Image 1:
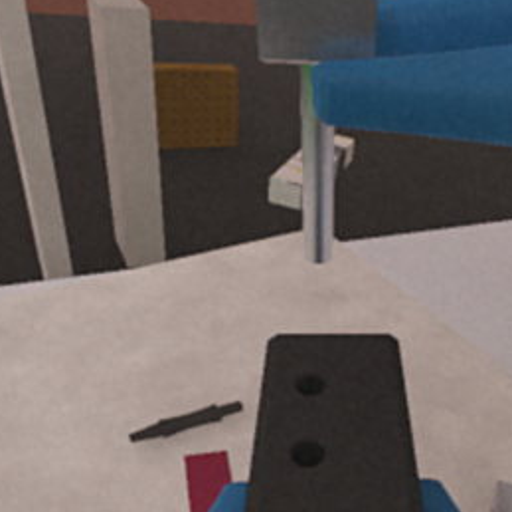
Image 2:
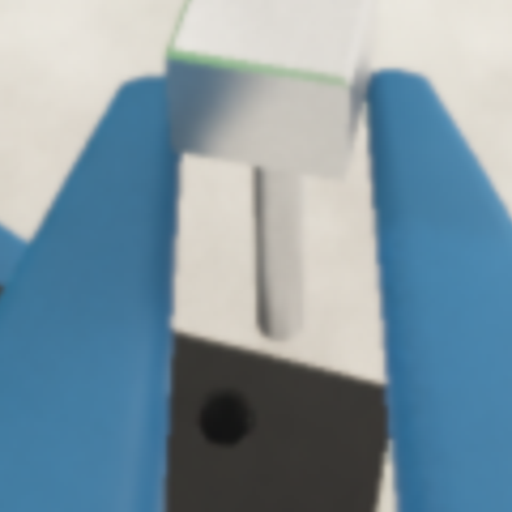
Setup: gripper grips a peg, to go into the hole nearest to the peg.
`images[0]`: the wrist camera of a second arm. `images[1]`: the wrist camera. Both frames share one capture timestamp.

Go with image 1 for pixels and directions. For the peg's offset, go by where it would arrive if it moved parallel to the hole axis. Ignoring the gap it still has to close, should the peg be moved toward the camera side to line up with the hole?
Yes

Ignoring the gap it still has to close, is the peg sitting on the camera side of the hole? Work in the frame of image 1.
No

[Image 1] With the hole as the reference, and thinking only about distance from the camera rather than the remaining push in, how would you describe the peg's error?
Further from the camera than the target

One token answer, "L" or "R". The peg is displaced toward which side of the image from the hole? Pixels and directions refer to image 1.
R

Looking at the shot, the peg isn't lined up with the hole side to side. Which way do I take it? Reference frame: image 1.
Left

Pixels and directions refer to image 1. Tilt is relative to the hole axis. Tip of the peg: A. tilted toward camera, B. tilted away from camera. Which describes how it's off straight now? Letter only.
B
